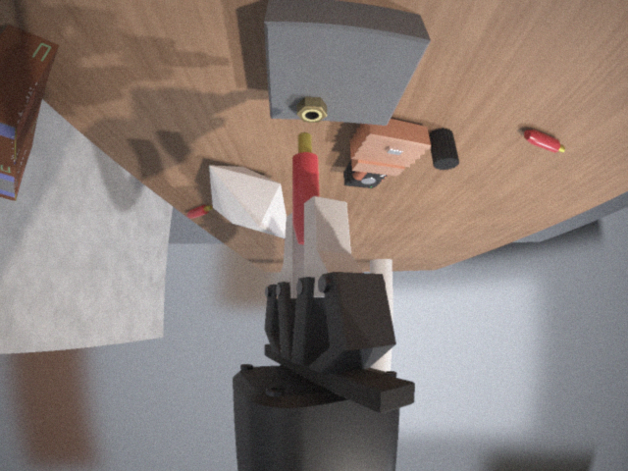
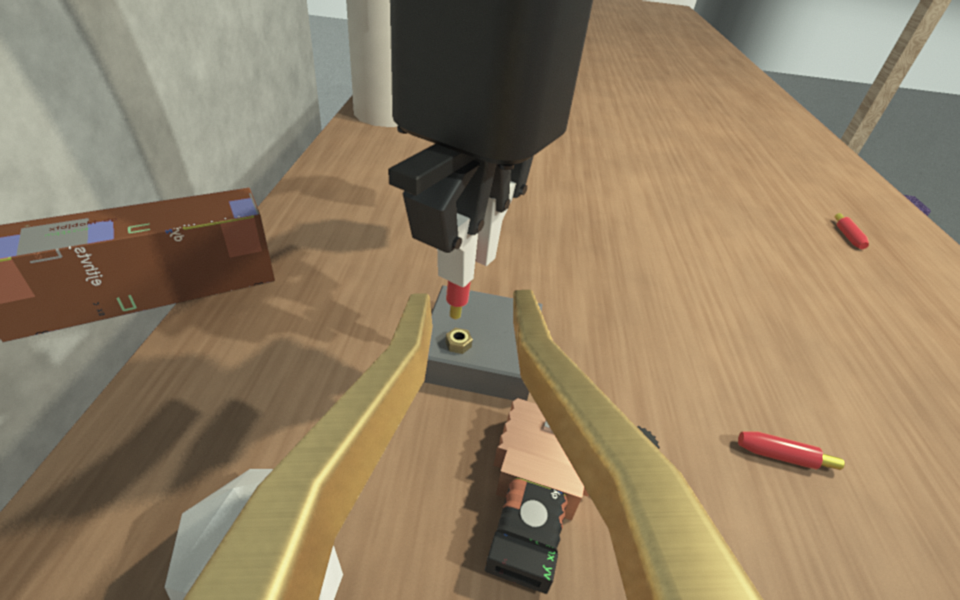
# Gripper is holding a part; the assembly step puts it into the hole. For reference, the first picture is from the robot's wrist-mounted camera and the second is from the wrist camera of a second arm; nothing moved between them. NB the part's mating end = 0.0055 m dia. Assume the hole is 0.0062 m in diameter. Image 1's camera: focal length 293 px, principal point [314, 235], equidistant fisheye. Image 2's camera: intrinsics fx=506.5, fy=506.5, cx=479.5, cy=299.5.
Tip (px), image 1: [304, 134]
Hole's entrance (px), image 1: [312, 115]
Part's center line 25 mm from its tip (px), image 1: [305, 191]
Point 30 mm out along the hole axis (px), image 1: [311, 177]
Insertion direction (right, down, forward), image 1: [0.00, -0.97, 0.24]
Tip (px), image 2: [454, 316]
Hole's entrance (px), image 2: [459, 336]
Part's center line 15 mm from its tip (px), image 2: [457, 292]
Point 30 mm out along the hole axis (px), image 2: [463, 288]
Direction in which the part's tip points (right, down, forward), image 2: [-0.12, 0.73, 0.67]
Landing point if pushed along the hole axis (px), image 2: [453, 333]
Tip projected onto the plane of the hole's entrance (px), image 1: [305, 113]
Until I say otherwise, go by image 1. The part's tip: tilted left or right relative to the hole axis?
Left
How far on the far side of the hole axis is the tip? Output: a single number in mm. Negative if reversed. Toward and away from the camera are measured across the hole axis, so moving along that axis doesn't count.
-1.4
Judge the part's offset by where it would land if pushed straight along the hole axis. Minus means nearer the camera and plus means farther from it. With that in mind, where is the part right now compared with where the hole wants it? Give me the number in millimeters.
-1.4 mm
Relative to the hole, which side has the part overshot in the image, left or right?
Left
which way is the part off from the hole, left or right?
left
